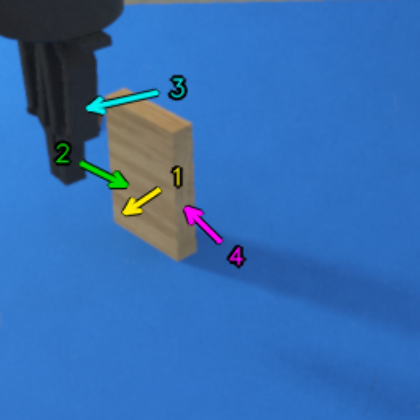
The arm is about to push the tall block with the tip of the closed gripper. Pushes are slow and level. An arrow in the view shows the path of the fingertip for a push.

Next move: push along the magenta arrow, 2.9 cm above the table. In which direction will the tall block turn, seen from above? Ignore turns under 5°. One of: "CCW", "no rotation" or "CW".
CCW
